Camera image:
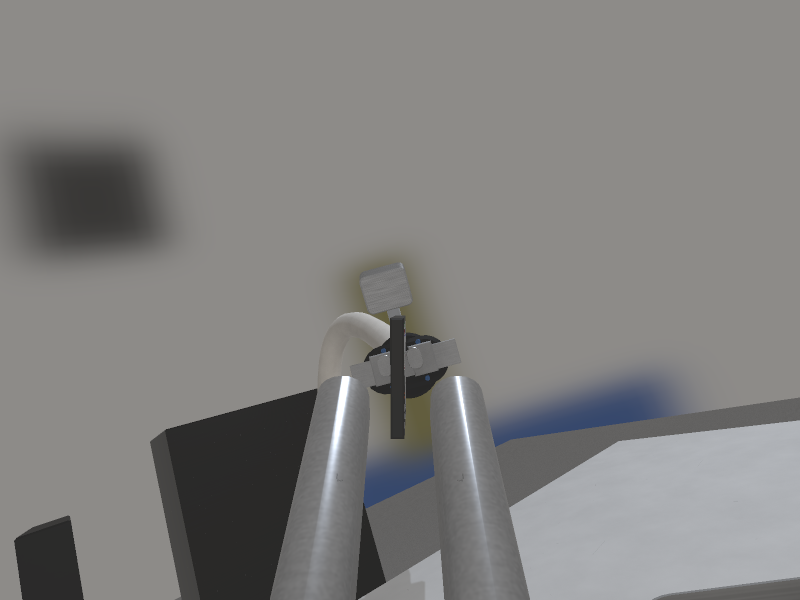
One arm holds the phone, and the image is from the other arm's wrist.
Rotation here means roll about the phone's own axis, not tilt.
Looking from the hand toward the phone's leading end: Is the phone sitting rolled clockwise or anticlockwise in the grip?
Anticlockwise

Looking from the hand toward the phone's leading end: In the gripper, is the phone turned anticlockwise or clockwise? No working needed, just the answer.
Anticlockwise

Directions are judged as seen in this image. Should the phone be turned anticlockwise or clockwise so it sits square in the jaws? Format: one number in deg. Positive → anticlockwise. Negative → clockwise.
15
